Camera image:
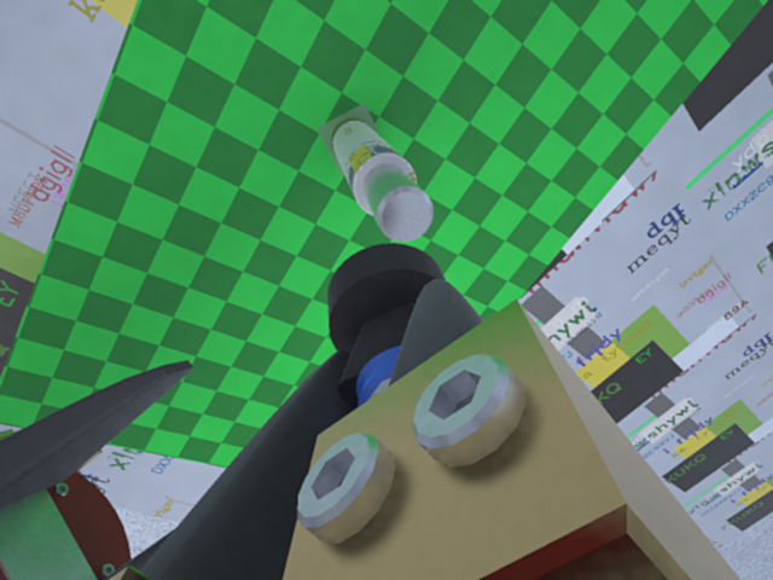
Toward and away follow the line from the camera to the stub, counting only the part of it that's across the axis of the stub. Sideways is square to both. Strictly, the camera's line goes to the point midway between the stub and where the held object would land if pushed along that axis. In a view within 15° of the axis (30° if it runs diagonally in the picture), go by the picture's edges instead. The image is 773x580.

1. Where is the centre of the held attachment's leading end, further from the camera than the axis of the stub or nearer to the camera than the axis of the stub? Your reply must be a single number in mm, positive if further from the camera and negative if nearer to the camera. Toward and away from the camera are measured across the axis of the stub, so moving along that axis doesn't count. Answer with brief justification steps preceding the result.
Leading end at (387, 295), stub at (406, 216)
Gap along the axis ≈ 29.8 mm
Pushed straight on, it lands at (368, 248)
Its miss has a component of 9.8 px further from the camera
Scale that way ≈ 3.34 px/mm
Offset = 9.8 / 3.34 = 2.9 mm
So: 2.9
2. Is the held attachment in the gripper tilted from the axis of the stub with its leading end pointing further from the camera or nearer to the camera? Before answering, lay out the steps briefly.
Leading end at (387, 295)
10 mm back along its center line: (393, 321)
If it were straight, that would be at (395, 316)
The difference has a component of 4.2 px further from the camera
At about 4.1 px/mm, that's 4.2 / 4.1 = 1.0 mm
Its back end leans asin(1.0 / 10) = 6° that way, so its leading end points nearer to the camera
So: nearer
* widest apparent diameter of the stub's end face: 49 px
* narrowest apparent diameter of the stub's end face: 45 px
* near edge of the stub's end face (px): (395, 195)
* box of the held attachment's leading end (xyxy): [327, 242, 445, 340]
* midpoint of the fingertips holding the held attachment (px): (400, 338)
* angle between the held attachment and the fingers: 15 degrees
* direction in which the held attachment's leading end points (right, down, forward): [-0.13, -0.56, 0.82]
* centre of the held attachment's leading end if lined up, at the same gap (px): (434, 256)
